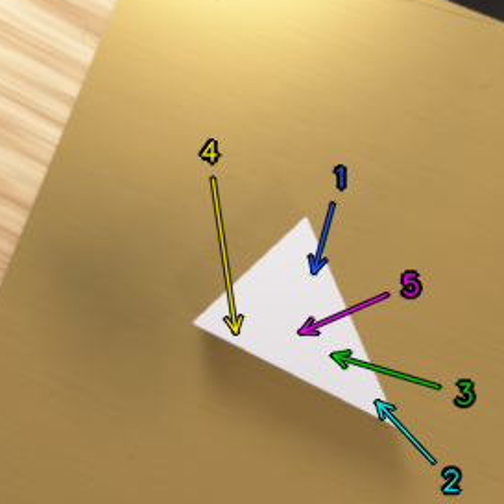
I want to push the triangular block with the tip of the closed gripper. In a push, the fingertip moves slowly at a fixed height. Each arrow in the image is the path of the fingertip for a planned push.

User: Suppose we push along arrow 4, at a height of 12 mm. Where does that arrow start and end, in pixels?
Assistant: From (212, 178) to (235, 332)

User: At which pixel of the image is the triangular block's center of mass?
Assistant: (300, 322)

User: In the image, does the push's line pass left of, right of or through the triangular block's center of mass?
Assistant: Left of it

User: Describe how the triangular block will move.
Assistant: It slides, and turns counterclockwise by about 30° (seen from above).
